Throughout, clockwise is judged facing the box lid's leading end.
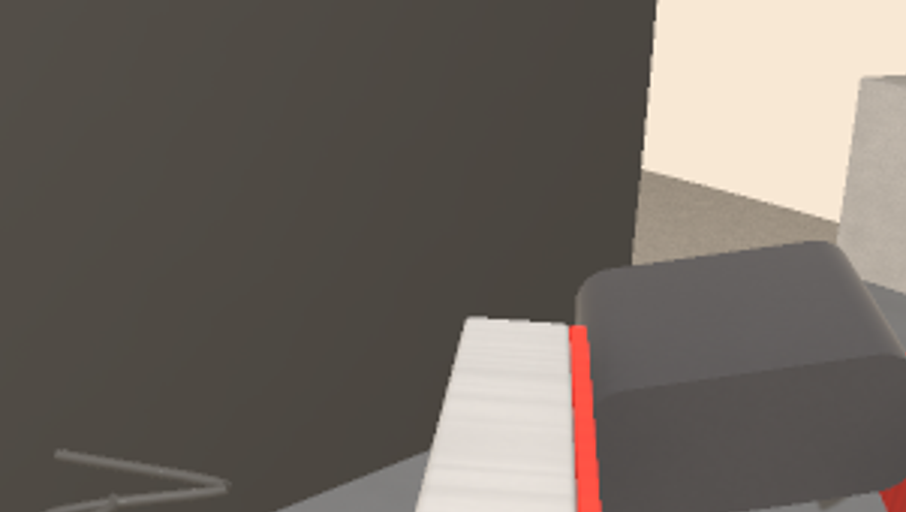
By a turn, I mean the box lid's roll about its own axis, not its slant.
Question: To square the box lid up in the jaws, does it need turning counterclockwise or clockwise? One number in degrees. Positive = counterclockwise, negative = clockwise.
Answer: 14
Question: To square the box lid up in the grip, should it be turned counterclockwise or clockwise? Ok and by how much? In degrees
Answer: counterclockwise, 14°
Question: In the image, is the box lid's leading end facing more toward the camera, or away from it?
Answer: away
